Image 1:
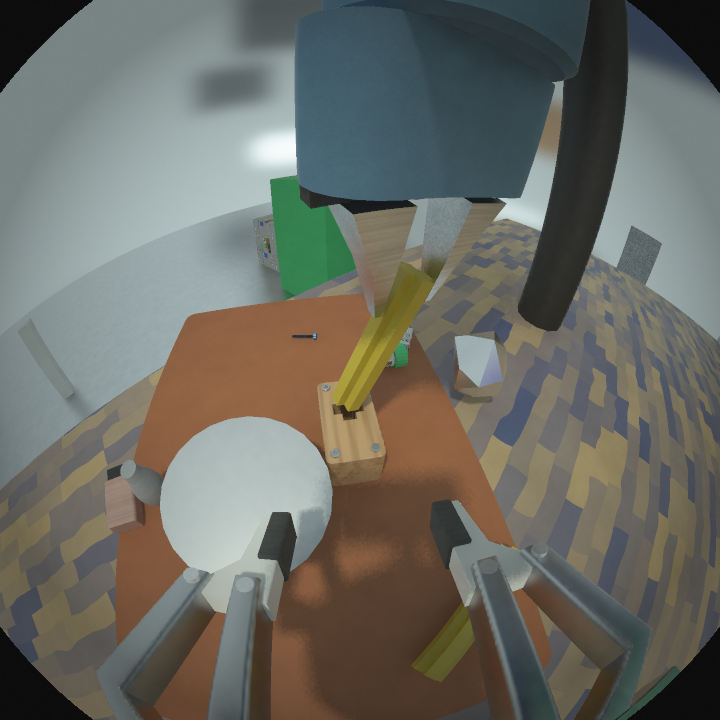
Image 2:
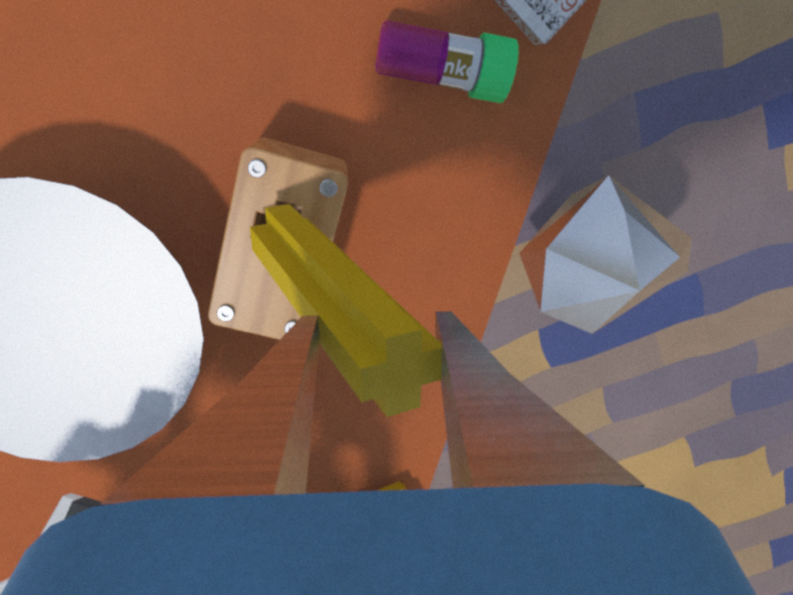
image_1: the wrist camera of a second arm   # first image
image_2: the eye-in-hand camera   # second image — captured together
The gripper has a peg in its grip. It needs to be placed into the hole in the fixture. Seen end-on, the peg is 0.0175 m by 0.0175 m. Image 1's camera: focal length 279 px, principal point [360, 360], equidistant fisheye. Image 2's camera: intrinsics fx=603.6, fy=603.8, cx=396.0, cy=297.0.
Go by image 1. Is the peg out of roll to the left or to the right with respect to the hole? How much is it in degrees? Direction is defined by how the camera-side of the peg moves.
right, 18 degrees
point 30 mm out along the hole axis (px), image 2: [272, 258]
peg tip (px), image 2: [279, 233]
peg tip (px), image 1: [346, 399]
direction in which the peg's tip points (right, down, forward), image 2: [-0.43, -0.40, 0.81]
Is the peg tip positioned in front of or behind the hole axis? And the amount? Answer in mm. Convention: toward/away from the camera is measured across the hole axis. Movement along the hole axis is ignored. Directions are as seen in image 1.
behind, 0.8 mm
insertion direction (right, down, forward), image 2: [-0.09, -0.34, 0.94]
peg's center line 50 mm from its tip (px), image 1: [383, 332]
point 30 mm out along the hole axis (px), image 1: [347, 372]
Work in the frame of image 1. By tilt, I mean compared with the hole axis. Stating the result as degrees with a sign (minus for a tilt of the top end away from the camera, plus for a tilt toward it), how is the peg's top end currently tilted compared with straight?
-3°
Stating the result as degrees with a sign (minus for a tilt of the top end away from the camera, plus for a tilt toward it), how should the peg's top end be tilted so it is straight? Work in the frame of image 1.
+3°
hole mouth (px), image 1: [348, 407]
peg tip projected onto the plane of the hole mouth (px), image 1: [346, 406]
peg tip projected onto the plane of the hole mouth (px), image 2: [281, 228]
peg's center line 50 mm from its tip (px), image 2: [339, 301]
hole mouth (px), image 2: [283, 231]
